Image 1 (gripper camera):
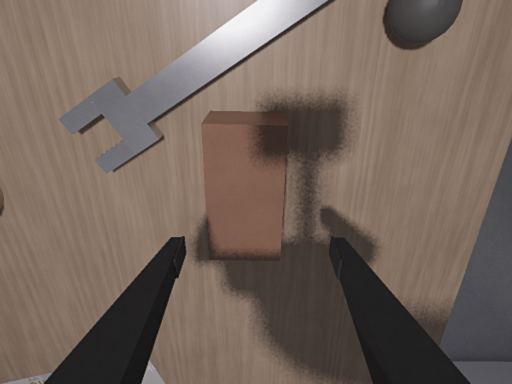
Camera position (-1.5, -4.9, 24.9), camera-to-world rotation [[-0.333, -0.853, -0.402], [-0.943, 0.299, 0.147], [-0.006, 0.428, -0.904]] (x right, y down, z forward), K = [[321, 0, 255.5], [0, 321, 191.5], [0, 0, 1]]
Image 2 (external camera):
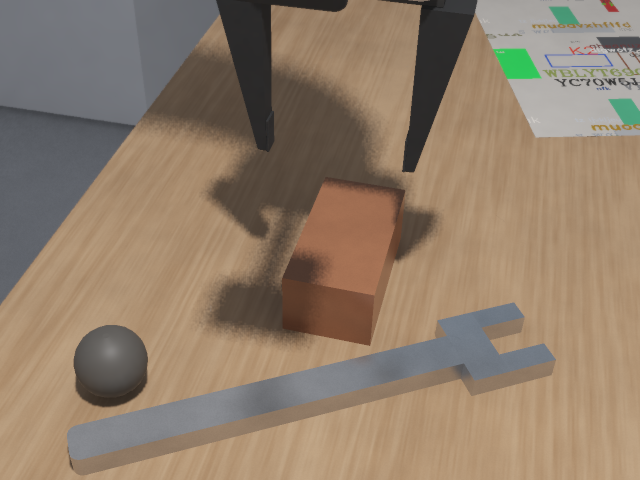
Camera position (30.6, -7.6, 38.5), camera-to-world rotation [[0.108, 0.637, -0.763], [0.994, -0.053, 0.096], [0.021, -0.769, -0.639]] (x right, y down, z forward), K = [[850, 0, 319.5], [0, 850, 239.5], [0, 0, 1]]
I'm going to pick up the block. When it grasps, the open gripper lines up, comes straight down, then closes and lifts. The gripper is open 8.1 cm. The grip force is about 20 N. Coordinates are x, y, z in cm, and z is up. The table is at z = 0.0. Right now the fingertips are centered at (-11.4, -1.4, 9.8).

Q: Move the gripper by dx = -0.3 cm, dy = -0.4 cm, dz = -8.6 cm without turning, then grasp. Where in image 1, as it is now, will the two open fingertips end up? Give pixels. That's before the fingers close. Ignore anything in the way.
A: (213, 185) and (313, 185)

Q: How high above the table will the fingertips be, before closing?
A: 1.2 cm

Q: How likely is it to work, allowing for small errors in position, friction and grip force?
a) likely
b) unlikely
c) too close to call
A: c

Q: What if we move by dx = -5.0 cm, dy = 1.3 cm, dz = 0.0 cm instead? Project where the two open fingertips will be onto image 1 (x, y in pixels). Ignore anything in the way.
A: (200, 312) and (328, 312)
